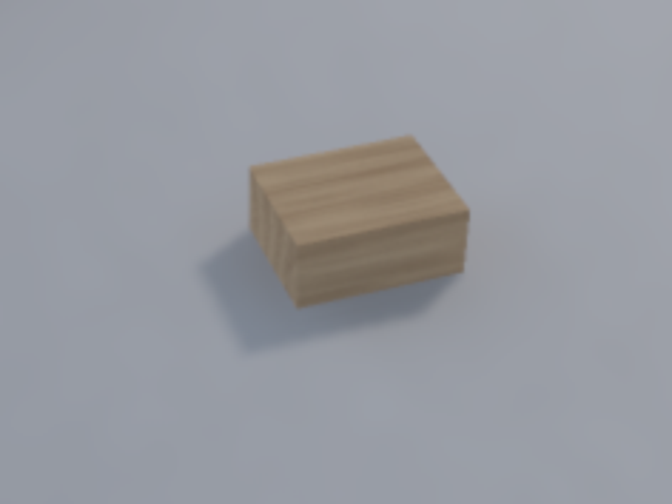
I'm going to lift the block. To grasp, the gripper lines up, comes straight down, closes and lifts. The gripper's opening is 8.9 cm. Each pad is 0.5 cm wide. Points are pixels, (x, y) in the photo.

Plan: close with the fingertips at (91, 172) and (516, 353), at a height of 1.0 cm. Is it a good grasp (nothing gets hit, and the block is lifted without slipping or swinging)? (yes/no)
no
